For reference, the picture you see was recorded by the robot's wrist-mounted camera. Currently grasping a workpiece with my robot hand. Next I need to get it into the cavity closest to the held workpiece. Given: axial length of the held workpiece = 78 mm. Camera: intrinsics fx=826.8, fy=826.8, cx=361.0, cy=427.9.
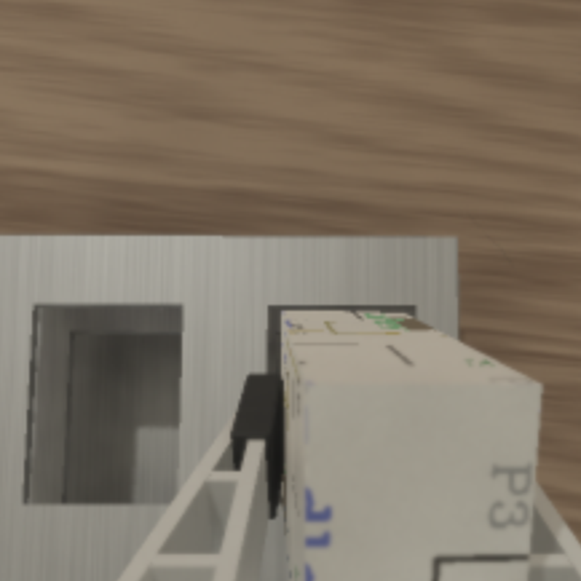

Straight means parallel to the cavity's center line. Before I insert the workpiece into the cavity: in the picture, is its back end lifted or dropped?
Dropped
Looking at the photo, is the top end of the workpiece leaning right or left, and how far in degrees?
Right, 6.4°
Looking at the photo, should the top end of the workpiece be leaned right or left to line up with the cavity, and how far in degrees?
Left, 6.4°
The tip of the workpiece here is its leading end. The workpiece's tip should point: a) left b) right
b
